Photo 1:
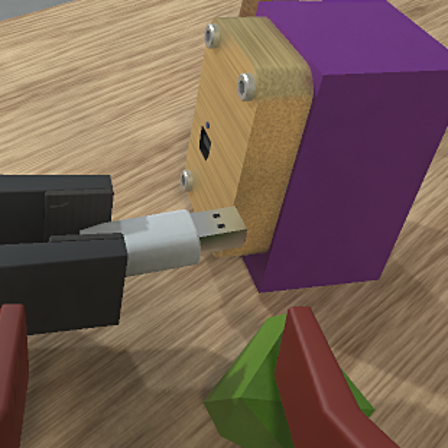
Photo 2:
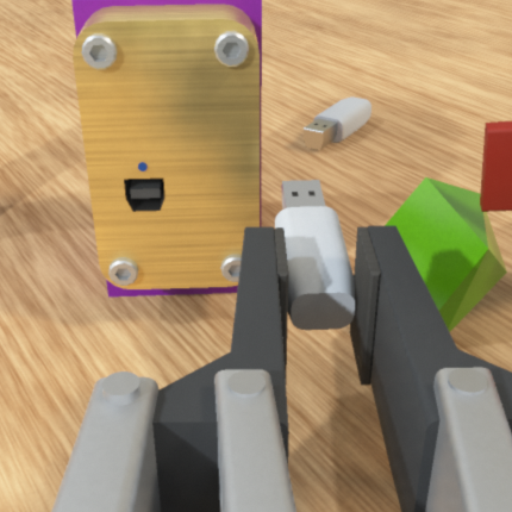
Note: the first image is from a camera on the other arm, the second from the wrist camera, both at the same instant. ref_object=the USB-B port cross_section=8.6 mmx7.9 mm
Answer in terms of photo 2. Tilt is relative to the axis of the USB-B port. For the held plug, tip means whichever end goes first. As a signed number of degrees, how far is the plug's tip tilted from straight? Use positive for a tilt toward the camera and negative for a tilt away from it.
+6°
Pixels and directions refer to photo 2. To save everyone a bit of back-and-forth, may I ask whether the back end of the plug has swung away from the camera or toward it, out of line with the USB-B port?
Away
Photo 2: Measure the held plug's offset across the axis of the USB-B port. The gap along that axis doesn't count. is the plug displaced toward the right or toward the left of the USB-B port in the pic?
toward the right
